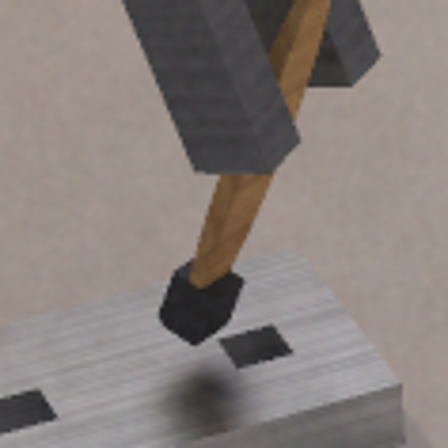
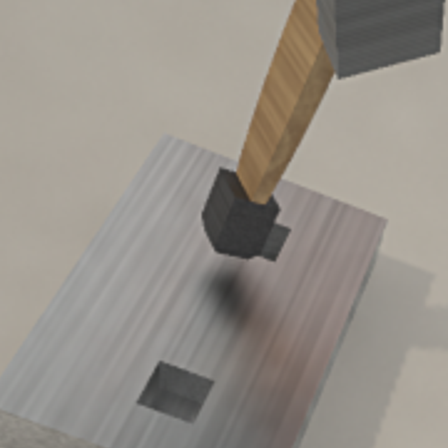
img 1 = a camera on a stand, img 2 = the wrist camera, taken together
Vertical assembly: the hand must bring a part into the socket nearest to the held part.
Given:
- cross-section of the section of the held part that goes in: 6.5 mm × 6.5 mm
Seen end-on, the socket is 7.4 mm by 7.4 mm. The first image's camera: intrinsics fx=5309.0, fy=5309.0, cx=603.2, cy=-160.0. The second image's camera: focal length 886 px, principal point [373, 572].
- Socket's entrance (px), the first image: [255, 346]
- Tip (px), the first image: [189, 329]
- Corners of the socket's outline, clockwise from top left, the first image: [216, 339], [272, 324], [294, 353], [237, 369]
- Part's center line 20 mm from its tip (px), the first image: [237, 201]
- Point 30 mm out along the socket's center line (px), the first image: [237, 135]
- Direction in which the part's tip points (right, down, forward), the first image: [-0.32, 0.81, 0.49]
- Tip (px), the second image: [226, 244]
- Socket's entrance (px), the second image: [258, 236]
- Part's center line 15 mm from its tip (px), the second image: [270, 140]
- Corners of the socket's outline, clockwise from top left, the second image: [242, 210], [291, 228], [274, 262], [224, 243]
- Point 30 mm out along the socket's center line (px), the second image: [286, 25]
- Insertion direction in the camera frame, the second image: [-0.21, 0.45, 0.87]
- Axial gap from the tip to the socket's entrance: 3.5 mm
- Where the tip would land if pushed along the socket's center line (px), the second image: [224, 264]
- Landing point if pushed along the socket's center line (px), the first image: [191, 353]
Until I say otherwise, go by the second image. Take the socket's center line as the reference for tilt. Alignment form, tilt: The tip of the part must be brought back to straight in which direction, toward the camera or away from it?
The tip must be brought back 15° away from the camera.
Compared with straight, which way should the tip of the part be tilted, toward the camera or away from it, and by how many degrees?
Away from the camera, 15°
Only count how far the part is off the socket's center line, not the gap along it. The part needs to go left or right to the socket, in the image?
Right
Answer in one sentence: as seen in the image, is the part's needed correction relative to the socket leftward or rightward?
Its needed correction is rightward.
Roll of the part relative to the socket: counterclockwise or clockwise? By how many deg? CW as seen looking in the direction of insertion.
36° counterclockwise
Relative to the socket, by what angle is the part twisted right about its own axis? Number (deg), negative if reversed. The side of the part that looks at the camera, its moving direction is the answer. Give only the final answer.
+36
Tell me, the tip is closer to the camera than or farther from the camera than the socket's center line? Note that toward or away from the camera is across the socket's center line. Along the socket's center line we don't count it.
Closer
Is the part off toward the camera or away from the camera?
toward the camera
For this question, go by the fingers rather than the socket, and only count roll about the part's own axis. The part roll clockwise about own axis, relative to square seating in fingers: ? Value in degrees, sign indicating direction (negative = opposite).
+4
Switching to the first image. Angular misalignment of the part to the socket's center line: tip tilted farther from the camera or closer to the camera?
Farther
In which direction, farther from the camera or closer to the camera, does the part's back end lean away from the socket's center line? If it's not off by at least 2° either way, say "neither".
Closer
